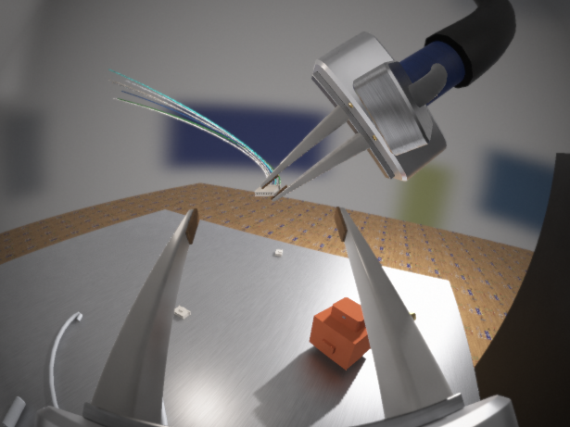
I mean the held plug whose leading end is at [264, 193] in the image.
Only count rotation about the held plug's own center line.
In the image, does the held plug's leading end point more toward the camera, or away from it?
Toward
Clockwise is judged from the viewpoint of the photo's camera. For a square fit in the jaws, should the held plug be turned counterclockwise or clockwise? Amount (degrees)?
Counterclockwise, 31 degrees
